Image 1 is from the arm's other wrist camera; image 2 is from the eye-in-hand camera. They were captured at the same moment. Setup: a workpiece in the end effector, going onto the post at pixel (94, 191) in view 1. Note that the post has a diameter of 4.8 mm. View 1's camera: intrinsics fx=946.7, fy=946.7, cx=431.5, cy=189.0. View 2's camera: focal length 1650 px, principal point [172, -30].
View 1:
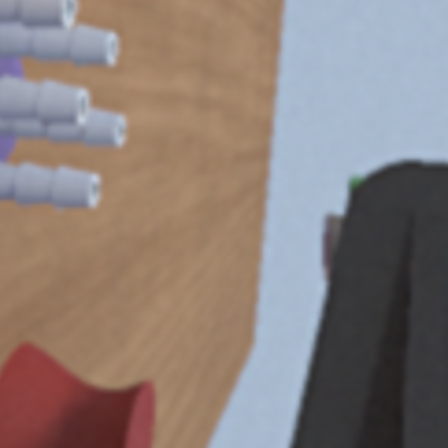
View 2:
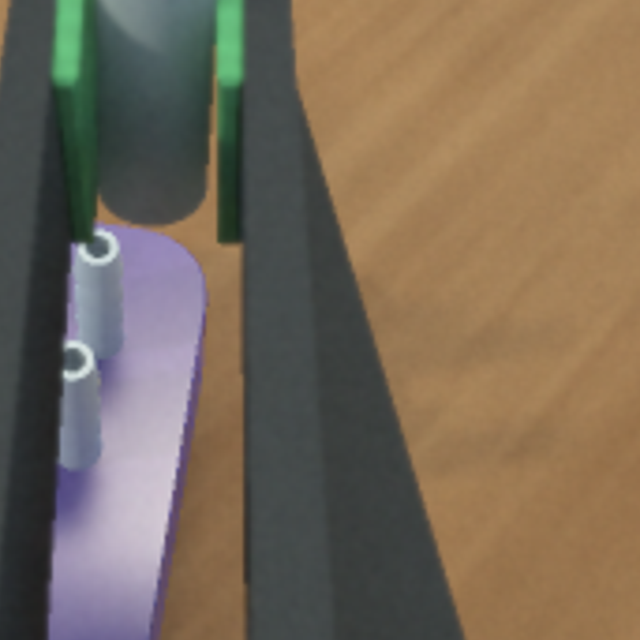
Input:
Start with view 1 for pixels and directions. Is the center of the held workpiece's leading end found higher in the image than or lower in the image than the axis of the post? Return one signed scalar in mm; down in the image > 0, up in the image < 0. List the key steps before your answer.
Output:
Leading end at [324, 248], post at [94, 191]
Gap along the axis ≈ 26.8 mm
Pushed straight on, it lands at [102, 227]
Its miss has a component of 35.4 px down in the image
Scale that way ≈ 8.48 px/mm
Offset = 35.4 / 8.48 = 4.2 mm
=> 4.2
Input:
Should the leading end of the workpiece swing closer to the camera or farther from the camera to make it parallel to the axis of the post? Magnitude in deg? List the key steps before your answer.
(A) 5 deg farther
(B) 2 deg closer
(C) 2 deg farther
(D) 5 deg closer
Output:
If it were straight, the workpiece would be seen about 88° from end-on
It's seen about 93° from end-on
Its tail end leans 93 - 88 = 5° farther from the camera, so its leading end points closer to the camera
=> A
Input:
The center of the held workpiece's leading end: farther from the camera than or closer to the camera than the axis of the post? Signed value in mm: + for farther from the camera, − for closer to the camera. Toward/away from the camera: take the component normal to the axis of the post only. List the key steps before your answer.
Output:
View 1: leading end at [324, 248], post at [94, 191]
View 2: leading end at [151, 186], post at [72, 360]
Let g be the gap along the axis, d the offset away from view 1's camera, and s the offset downward in view 1
s ≈ 4.2 mm
In view 1 it looks 27.2 mm out along the axis: 0.96 g + 0.27 d = 27.2
In view 2 it looks 6.8 mm across the axis (right is positive): 0.84 d + 0.55 s = 6.8
Solving: g = 26.8 mm, d = 5.3 mm
=> 5.3
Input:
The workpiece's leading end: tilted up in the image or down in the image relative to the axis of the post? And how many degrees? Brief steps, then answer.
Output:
Leading end at [324, 248]
10 mm back along its center line: [405, 248]
If it were straight, that would be at [405, 255]
The difference has a component of 7.6 px up in the image
At about 8.07 px/mm, that's 7.6 / 8.07 = 0.9 mm
Its tail end leans asin(0.9 / 10) = 5° that way, so its leading end points down in the image
=> down, 5 deg
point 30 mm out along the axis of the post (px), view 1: [353, 216]
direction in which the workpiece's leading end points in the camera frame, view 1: [-0.99, -0.01, -0.17]
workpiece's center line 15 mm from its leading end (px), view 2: [155, 43]
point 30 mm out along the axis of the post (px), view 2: [61, 161]
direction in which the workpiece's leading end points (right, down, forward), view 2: [-0.03, 0.76, 0.65]
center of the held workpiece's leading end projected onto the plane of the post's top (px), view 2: [149, 360]
